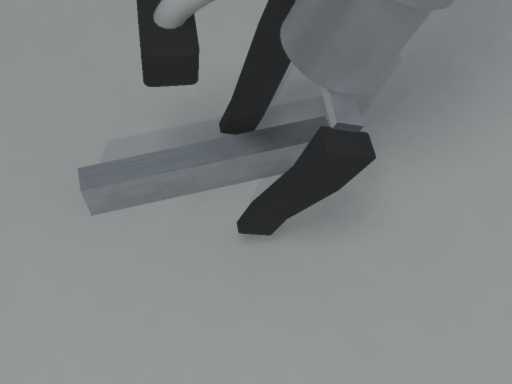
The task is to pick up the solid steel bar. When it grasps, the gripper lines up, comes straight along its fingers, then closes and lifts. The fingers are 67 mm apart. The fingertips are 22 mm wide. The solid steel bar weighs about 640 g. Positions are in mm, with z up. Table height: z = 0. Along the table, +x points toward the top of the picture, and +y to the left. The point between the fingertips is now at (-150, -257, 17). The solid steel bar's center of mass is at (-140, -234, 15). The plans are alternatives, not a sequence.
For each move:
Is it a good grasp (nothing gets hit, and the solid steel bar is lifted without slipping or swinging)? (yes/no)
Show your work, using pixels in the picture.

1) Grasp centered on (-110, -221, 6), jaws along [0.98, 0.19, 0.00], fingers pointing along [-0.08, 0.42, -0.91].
Open fingertips: (185, 98) and (198, 177)
Their height above the table: 6 mm
Way in: a finger hits the solid steel bar at (232, 159).
Answer: no

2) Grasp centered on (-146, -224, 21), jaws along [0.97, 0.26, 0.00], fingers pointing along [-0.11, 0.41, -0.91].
Open fingertips: (180, 126) and (203, 211)
Their height above the table: 21 mm
Way in: clear.
The fingers overlap it by 14 mm from their tips.
Width at the pads: 17 mm
Once gripped, the pads press on it head-on.
Weight: about 640 g
Center of mass: (208, 165)
The pads can hold that.
Answer: yes
